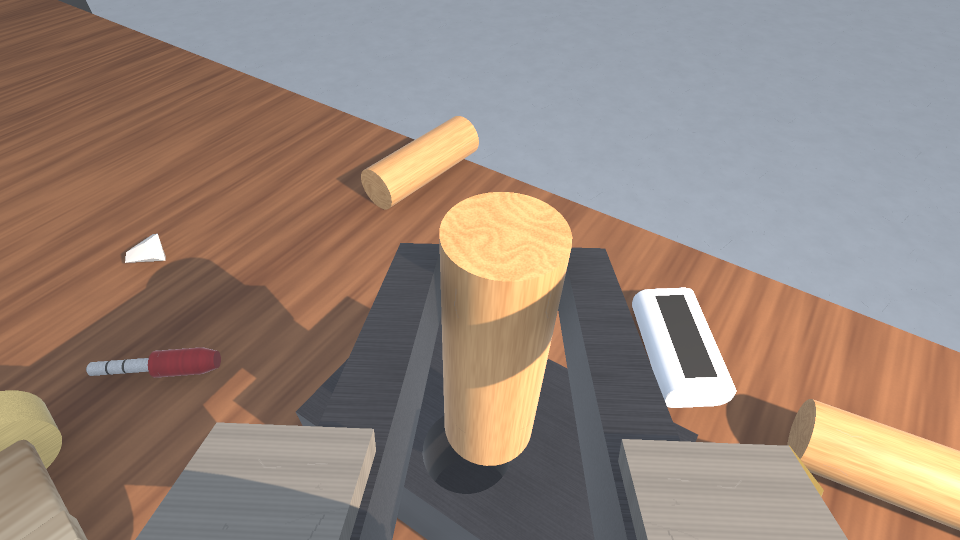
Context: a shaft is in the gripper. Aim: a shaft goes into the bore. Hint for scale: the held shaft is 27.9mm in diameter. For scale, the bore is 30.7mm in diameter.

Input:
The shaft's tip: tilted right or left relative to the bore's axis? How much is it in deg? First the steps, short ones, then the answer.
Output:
Tip at (488, 423)
50 mm back along its center line: (497, 326)
If it were straight, that would be at (488, 326)
The difference has a component of 8.4 px right
At about 3.96 px/mm, that's 8.4 / 3.96 = 2.1 mm
Its top leans asin(2.1 / 50) = 2° that way, so its tip points left
Final answer: Left, 2°
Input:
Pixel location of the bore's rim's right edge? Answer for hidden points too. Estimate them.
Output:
(511, 447)
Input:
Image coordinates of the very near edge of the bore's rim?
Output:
(467, 493)
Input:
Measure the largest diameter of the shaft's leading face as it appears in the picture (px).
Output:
87 px
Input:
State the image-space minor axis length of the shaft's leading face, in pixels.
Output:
80 px
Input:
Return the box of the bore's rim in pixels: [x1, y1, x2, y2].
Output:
[422, 409, 511, 493]
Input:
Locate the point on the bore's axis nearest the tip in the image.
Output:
(465, 423)
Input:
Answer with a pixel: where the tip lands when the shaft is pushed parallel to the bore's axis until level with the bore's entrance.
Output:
(488, 449)
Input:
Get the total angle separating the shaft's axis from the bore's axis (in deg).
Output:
2°
